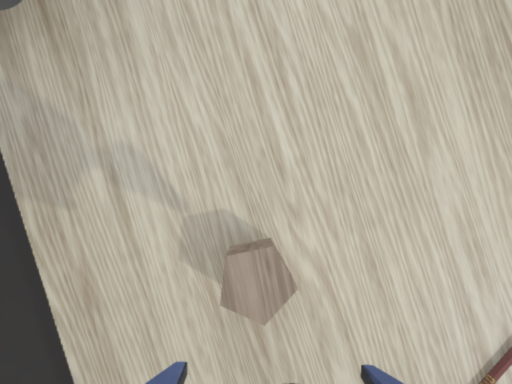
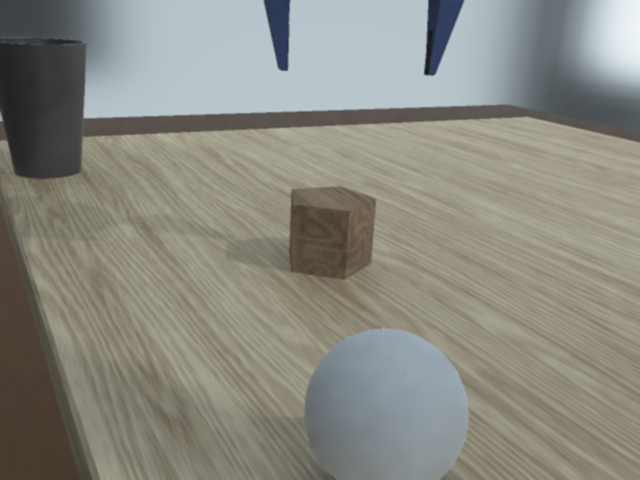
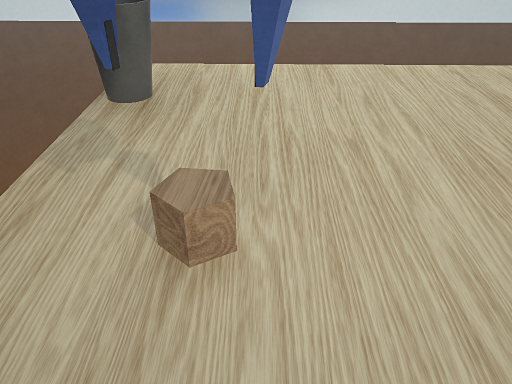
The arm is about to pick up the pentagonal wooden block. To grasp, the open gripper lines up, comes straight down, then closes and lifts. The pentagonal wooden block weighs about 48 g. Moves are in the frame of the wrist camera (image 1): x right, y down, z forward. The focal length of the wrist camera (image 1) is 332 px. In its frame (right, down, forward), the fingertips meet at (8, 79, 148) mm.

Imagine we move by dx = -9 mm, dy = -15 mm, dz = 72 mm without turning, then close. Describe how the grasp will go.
The fingers miss it, and close on air.

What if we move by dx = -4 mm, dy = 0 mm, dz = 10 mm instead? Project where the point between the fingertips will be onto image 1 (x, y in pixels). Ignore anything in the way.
(265, 358)
